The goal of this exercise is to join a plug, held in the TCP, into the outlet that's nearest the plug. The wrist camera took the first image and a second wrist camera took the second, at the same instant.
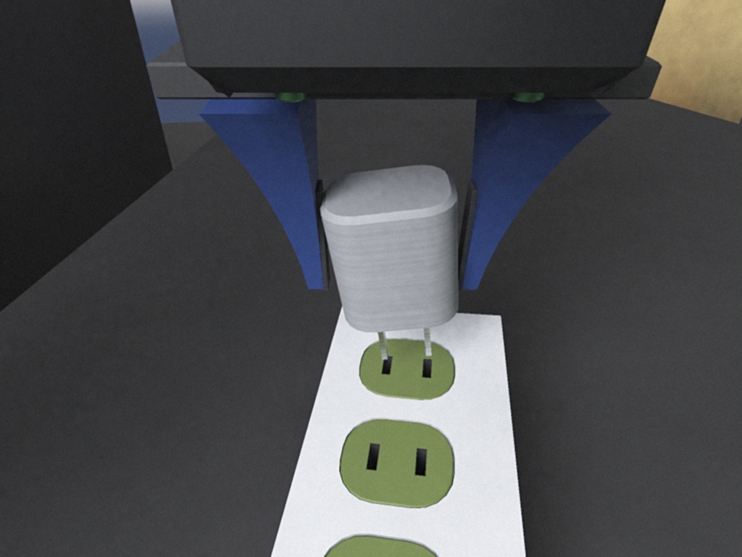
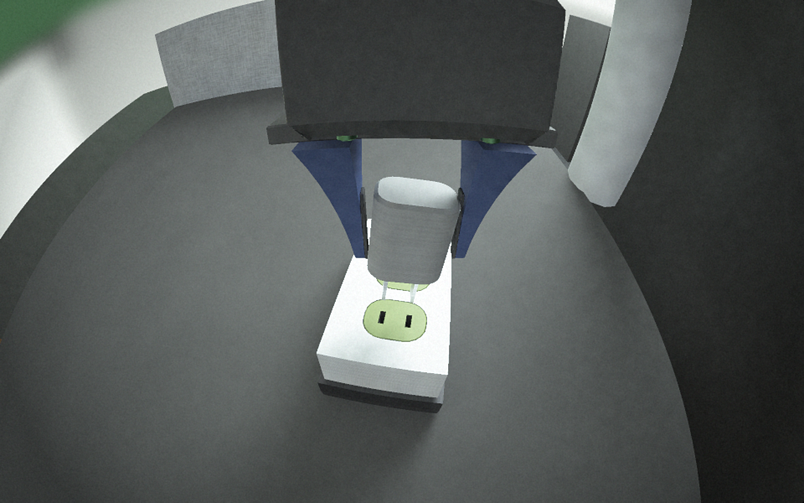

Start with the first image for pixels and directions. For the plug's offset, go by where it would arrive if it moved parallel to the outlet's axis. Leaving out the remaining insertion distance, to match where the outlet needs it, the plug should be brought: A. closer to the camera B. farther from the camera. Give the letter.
B

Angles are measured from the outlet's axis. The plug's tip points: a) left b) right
b

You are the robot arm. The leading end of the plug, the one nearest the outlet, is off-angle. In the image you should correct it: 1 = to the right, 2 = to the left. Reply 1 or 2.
2

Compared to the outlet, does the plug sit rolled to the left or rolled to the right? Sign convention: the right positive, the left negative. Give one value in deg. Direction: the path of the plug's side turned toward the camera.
8

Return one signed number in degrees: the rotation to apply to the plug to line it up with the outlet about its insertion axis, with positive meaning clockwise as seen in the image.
8

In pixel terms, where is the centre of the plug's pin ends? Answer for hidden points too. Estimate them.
(406, 350)

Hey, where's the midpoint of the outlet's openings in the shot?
(407, 366)

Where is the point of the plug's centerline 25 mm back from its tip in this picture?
(398, 286)

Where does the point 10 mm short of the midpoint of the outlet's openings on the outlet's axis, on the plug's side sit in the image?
(406, 345)

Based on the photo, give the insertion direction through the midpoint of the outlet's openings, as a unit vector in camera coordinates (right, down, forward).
[0.05, 0.77, 0.64]

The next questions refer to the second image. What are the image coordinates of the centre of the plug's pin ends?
(397, 296)

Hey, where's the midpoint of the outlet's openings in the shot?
(395, 319)

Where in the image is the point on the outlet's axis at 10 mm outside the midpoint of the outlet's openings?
(396, 305)

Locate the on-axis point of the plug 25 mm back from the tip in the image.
(405, 254)

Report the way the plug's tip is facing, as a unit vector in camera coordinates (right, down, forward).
[-0.13, 0.77, 0.63]

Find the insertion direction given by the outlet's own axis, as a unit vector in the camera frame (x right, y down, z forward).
[-0.05, 0.77, 0.63]

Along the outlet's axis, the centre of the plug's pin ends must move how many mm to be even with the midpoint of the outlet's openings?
12.0 mm

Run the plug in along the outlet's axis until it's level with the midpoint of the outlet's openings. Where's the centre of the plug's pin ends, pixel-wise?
(396, 313)

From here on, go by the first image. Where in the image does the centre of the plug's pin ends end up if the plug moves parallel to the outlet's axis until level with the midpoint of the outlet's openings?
(406, 375)
